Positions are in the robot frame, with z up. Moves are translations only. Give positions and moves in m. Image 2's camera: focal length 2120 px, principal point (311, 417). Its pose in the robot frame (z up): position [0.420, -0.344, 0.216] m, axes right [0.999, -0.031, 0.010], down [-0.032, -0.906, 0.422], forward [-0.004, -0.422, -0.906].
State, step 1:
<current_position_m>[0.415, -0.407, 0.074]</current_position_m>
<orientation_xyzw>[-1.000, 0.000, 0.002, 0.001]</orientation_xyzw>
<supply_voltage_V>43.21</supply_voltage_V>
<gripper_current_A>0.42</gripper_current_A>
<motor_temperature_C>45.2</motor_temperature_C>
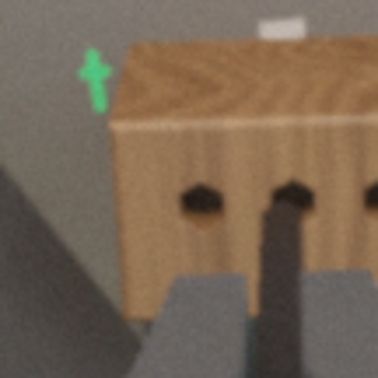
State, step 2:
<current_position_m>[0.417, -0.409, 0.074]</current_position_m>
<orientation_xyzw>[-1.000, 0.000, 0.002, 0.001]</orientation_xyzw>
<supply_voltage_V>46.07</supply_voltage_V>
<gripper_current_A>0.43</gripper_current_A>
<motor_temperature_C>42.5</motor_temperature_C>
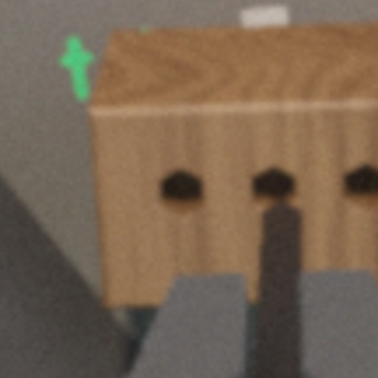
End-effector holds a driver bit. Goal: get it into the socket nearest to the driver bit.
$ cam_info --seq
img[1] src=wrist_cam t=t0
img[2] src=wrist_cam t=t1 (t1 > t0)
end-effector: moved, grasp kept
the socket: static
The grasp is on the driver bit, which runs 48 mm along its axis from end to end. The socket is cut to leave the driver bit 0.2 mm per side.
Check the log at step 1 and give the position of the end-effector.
[0.415, -0.407, 0.074]
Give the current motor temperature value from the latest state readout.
42.5 C
